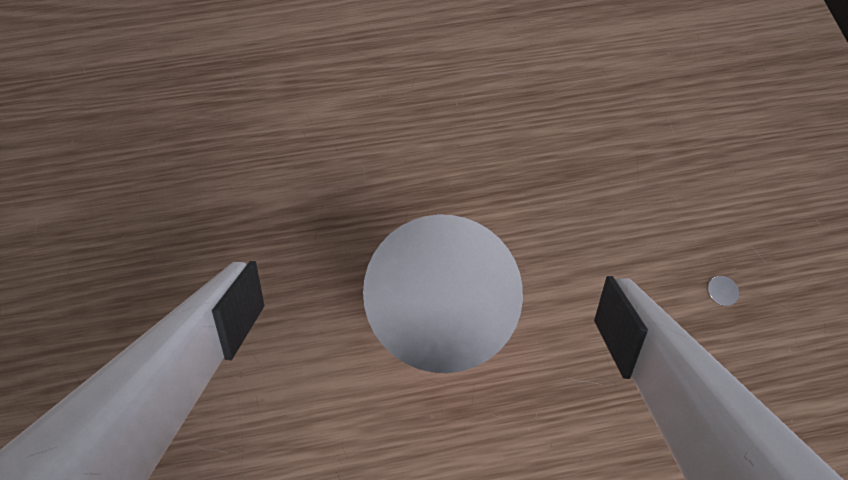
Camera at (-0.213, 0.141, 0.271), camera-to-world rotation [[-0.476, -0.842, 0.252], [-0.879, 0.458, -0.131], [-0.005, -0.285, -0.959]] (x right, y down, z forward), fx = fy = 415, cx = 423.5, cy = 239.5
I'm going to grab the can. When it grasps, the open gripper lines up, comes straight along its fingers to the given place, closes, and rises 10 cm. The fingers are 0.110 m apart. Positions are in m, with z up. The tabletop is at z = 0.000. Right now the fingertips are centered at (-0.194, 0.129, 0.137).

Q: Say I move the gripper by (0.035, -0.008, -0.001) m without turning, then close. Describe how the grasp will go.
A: A finger catches its edge, and pushes it aside.
